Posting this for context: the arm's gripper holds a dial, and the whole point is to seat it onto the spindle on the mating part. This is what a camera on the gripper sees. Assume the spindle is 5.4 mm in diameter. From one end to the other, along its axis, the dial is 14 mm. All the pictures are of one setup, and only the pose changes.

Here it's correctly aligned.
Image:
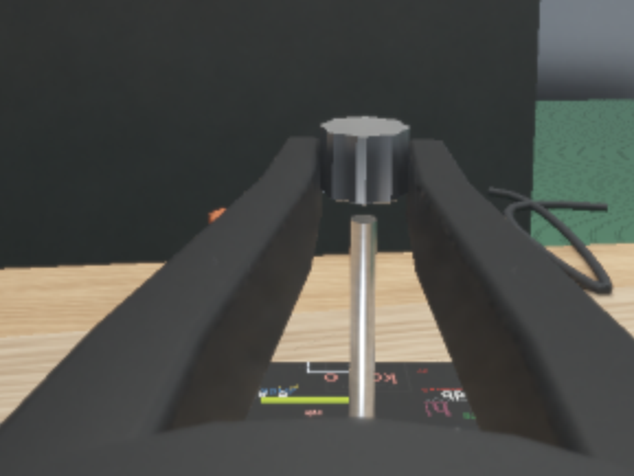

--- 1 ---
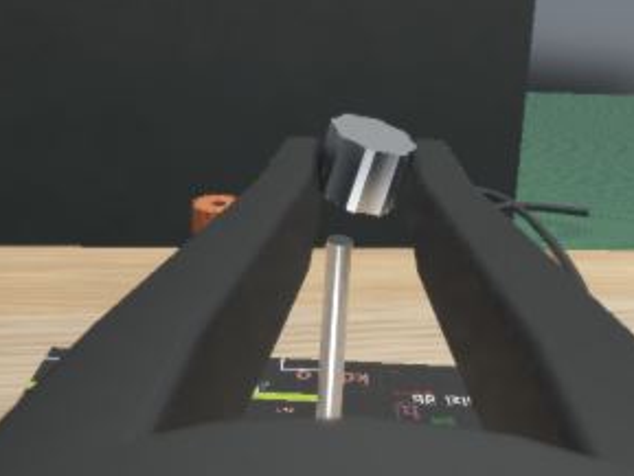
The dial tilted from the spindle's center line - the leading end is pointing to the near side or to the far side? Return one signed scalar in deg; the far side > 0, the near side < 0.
+6
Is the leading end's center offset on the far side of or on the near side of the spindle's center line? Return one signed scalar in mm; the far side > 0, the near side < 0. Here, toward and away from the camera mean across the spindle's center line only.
+1.3

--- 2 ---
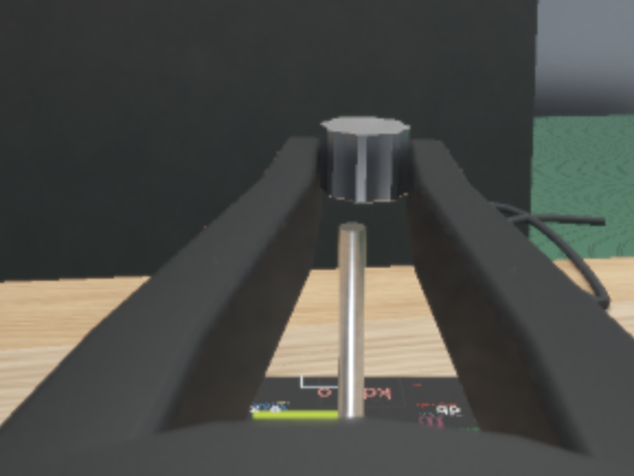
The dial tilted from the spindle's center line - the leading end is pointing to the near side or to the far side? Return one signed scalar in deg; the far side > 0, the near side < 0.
0
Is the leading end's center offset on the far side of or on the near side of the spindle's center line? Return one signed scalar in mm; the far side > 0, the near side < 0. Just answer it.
+2.0
